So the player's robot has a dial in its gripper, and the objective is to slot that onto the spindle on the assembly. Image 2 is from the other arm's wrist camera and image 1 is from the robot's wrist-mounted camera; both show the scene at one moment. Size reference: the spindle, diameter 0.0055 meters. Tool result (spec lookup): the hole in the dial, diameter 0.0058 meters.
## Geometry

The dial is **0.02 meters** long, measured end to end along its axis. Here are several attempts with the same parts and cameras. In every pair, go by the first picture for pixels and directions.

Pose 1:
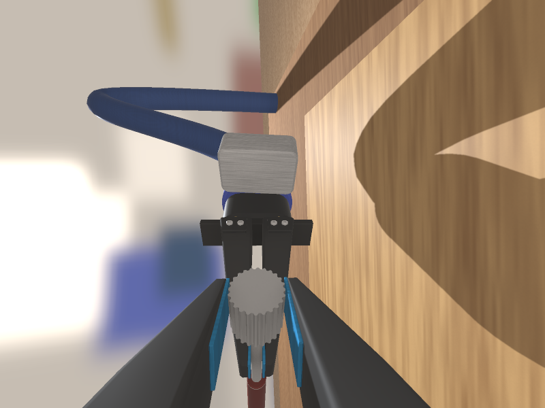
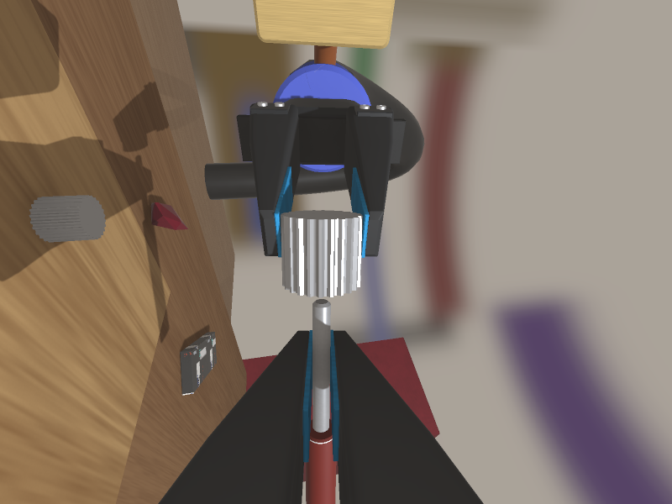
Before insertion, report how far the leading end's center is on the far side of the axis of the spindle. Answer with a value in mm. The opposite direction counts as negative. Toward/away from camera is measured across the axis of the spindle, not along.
0.0
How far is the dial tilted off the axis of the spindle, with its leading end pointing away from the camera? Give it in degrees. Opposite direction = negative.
0.0
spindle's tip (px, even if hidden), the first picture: [256, 328]

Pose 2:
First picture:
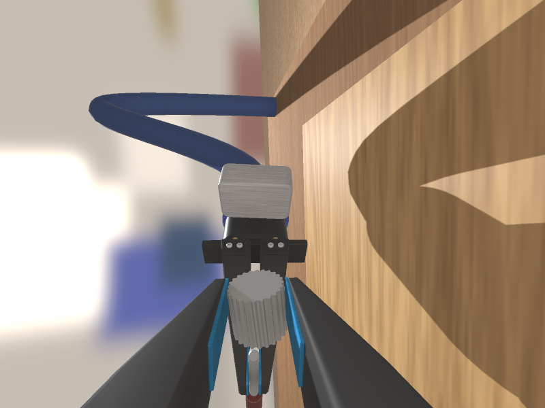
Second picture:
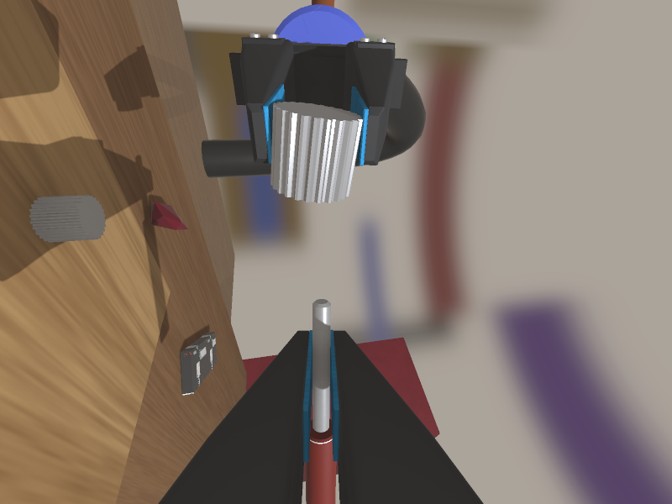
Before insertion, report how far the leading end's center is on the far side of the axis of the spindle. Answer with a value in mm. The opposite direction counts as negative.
-5.0
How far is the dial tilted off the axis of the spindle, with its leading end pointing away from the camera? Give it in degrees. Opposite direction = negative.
-19.4
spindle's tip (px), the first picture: [253, 354]

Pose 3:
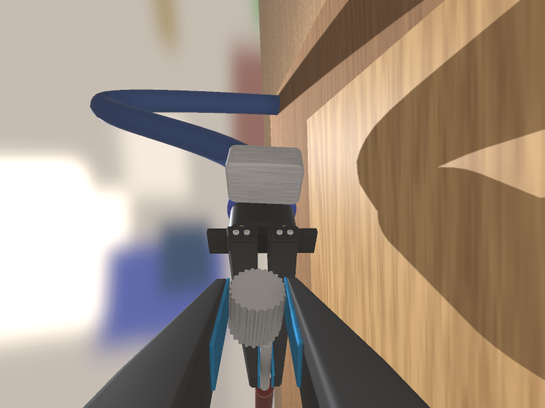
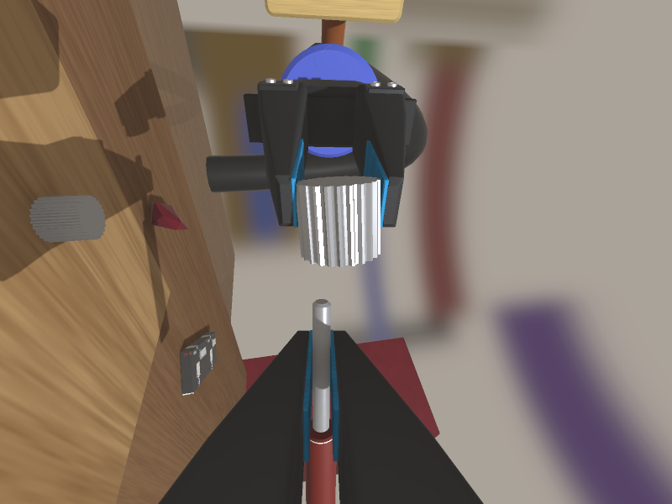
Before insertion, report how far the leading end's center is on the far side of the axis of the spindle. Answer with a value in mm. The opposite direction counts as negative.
-0.4
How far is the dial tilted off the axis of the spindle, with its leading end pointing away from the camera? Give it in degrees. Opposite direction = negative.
-6.1
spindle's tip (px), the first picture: [266, 341]

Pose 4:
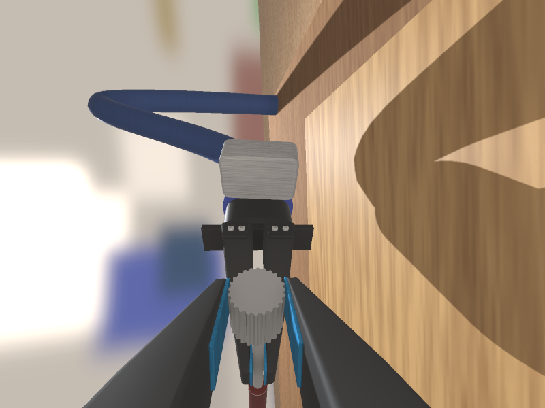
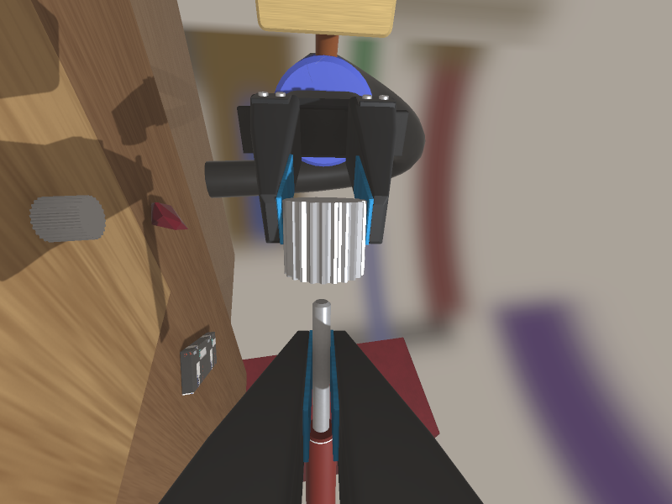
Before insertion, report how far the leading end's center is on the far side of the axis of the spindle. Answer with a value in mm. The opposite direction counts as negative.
1.3
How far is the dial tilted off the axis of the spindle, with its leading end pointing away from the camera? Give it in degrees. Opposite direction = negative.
0.0
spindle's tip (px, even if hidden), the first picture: [258, 336]
